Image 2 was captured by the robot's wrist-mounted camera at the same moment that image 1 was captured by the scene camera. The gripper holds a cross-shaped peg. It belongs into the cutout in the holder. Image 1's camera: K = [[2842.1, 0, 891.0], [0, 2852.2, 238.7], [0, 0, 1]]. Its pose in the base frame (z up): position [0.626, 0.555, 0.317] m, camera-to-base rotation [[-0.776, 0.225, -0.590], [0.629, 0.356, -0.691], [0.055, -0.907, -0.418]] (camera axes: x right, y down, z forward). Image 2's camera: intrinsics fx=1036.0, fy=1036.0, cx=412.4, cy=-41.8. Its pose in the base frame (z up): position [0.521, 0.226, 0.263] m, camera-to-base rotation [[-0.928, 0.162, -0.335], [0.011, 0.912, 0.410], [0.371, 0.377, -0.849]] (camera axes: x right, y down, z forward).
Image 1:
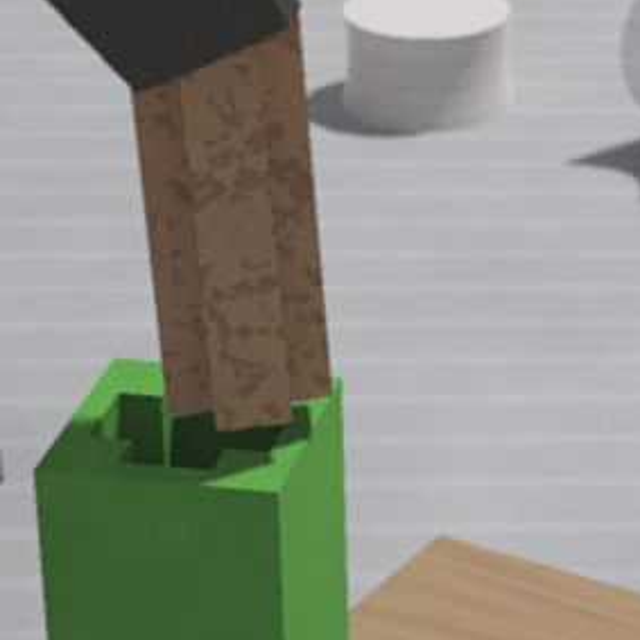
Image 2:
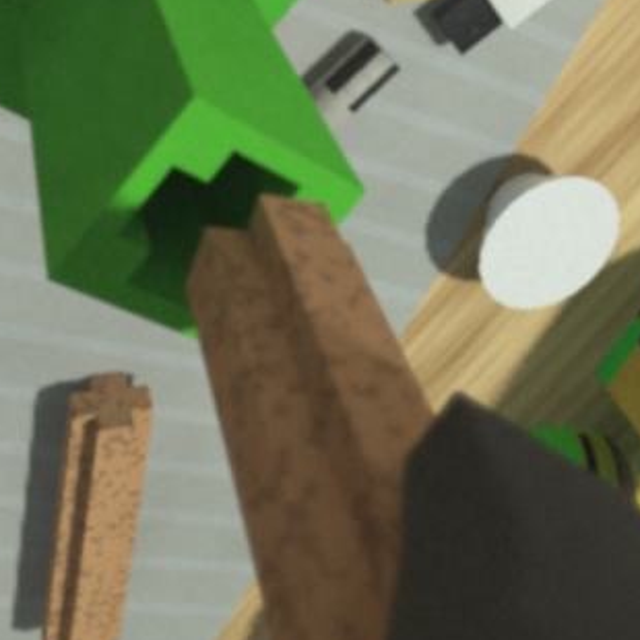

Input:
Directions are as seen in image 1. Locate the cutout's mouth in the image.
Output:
[193, 422]
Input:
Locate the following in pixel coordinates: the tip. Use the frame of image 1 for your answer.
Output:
[248, 393]
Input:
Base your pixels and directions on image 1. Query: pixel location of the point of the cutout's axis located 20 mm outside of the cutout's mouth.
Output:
[183, 253]
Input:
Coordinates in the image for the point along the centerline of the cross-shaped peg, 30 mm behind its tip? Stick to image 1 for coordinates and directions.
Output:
[222, 133]
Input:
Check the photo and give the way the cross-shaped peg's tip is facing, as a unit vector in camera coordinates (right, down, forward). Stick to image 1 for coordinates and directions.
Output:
[0.00, 0.92, 0.40]
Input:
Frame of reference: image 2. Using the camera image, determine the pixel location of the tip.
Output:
[268, 261]
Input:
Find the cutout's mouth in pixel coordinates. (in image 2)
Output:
[214, 233]
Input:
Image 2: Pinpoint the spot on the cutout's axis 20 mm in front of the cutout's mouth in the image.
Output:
[257, 357]
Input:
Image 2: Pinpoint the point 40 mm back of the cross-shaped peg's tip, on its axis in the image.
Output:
[378, 557]
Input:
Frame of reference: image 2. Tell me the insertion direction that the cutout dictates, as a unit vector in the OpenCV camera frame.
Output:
[-0.37, -0.38, 0.85]
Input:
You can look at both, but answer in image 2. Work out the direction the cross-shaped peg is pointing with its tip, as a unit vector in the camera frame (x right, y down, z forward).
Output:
[-0.34, -0.33, 0.88]
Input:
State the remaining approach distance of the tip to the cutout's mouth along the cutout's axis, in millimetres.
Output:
3.3 mm
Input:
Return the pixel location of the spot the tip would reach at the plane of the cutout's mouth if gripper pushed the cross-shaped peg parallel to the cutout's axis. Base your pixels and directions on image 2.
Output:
[260, 244]
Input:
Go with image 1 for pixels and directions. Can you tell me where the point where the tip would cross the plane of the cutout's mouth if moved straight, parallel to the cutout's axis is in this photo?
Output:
[249, 421]
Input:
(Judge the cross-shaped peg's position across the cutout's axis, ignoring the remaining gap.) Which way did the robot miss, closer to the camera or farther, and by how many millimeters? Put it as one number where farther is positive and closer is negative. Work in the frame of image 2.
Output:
+4.1 mm
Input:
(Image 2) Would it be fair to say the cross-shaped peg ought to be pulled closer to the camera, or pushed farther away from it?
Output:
pulled
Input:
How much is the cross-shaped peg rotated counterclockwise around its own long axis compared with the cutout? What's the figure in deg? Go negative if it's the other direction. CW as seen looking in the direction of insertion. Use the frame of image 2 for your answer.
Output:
21
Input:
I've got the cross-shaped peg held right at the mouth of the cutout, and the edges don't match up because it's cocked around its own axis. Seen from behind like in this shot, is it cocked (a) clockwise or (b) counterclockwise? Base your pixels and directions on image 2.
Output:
b
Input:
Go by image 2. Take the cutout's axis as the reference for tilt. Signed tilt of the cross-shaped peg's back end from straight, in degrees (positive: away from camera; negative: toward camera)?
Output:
-3°
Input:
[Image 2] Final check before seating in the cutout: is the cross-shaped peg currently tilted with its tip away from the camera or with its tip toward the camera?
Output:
It is tilted with its tip 3° away from the camera.
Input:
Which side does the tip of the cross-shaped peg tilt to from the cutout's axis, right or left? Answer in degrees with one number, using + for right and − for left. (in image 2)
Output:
1
